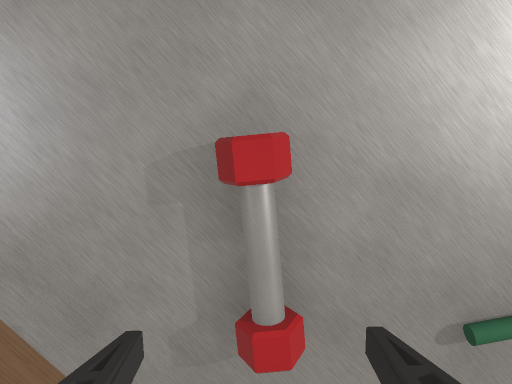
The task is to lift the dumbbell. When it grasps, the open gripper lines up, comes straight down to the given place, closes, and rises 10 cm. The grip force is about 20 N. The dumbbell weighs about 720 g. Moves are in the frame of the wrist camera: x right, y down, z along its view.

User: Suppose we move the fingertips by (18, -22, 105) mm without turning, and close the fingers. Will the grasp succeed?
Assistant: No

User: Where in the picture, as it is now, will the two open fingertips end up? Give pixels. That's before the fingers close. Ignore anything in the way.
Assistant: (220, 241) and (342, 240)

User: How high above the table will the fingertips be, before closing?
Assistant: 33 mm

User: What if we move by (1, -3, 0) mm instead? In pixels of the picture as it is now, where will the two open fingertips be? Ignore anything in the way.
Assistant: (145, 335) and (367, 331)

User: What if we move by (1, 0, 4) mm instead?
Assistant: (149, 338) and (363, 334)

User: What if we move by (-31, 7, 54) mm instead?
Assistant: (117, 312) and (273, 309)

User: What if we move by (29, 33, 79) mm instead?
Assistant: (235, 340) and (371, 338)
